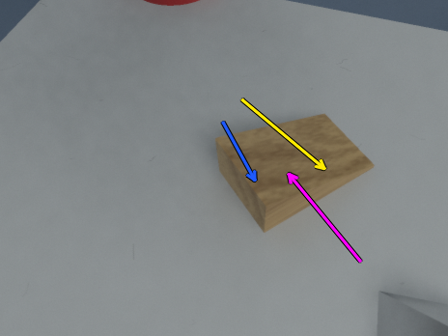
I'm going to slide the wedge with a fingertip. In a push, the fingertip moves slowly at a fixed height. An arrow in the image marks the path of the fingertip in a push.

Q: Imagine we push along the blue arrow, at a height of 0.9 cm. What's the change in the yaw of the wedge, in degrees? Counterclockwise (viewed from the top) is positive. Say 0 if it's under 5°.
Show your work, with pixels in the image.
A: The push goes from (223, 122) to (254, 180).
In the image, it goes mostly down.
The center of mass is at (282, 167).
The push's line passes left of the center of mass.
Pushing down, left of the center of mass, turns it counterclockwise.
Answer: 31
